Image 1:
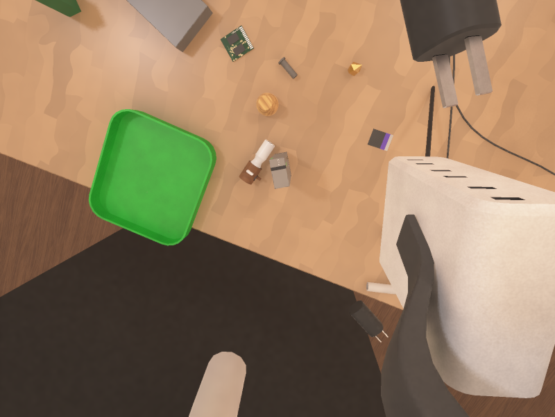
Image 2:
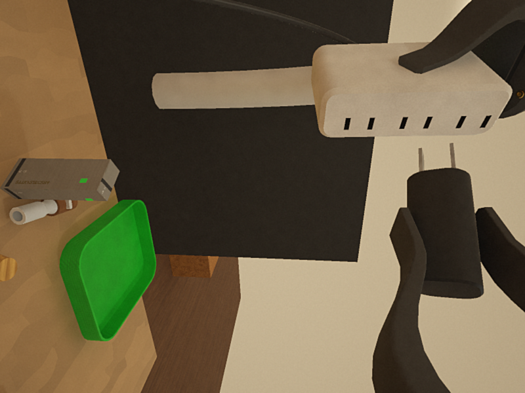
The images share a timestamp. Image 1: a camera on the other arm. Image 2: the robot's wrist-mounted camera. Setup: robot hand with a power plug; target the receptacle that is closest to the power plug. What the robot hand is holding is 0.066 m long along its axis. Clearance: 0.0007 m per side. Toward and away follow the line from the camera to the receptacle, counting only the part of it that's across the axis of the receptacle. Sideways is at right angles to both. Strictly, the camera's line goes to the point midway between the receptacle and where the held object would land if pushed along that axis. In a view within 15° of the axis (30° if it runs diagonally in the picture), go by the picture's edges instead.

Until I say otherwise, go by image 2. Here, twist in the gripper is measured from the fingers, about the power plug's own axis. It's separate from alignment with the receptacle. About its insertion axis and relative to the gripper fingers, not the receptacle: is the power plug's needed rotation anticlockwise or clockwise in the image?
clockwise
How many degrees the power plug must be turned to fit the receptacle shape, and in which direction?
28° clockwise
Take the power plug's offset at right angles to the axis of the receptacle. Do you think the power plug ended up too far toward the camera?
Yes
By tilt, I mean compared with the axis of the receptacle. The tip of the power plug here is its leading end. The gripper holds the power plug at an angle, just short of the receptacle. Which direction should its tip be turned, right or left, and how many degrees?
Left, 18 degrees
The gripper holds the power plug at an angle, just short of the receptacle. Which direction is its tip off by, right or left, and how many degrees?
Right, 18 degrees
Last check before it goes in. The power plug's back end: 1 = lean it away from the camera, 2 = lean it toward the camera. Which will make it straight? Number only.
2
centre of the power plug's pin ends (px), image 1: (466, 100)
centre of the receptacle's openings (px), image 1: (447, 173)
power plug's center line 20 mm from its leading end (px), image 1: (454, 42)
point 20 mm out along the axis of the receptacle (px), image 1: (456, 117)
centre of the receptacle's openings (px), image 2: (415, 122)
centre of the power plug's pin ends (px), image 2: (436, 149)
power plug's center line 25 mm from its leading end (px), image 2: (438, 194)
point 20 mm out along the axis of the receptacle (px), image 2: (428, 145)
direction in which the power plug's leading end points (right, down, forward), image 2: [0.21, -0.87, 0.45]
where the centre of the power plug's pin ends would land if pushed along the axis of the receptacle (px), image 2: (418, 119)
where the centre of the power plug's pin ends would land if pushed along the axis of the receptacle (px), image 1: (455, 174)
